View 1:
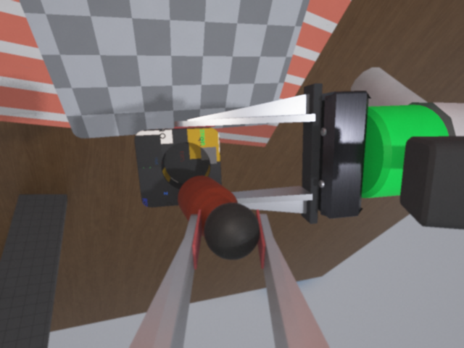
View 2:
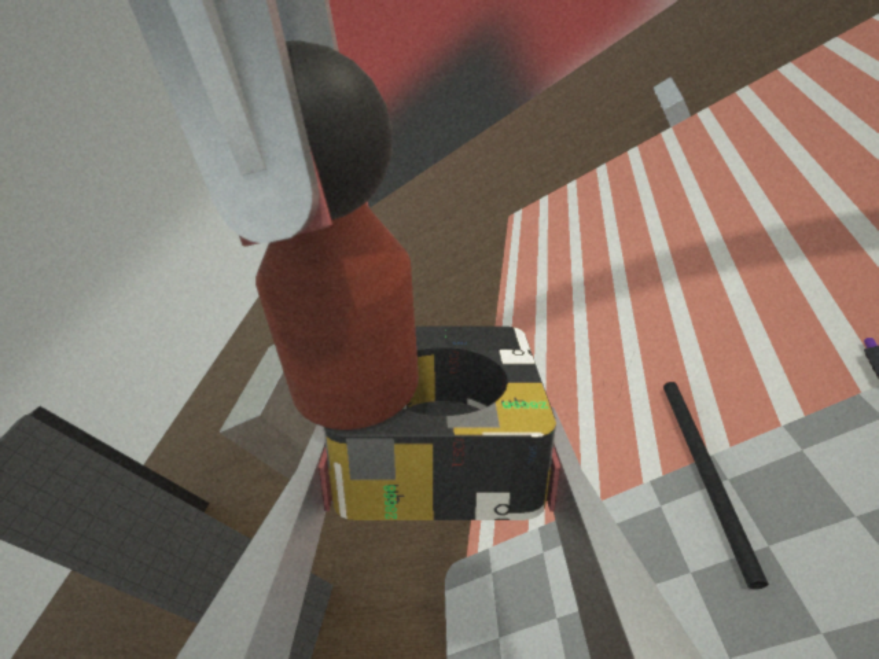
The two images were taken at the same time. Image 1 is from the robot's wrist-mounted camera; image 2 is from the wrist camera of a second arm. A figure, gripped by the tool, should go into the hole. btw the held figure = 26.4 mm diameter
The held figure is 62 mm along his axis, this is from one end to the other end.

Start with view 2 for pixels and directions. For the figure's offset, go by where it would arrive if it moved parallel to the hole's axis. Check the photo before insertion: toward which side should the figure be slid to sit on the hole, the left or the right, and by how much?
The right, 18.9 mm
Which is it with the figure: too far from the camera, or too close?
Too close to the camera, 4.9 mm.
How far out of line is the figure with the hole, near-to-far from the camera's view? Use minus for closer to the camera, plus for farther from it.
-4.9 mm
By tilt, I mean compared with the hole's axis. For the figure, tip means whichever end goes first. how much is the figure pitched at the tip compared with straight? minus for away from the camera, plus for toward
-14°
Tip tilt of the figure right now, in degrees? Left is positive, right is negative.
-2°
